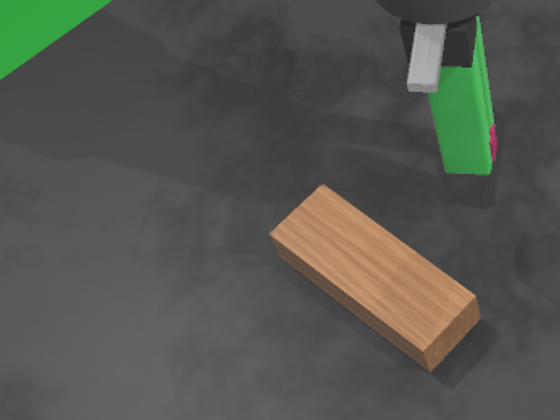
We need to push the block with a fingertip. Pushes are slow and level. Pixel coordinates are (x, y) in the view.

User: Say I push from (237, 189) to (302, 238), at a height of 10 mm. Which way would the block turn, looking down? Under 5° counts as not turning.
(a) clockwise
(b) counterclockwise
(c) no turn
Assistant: c
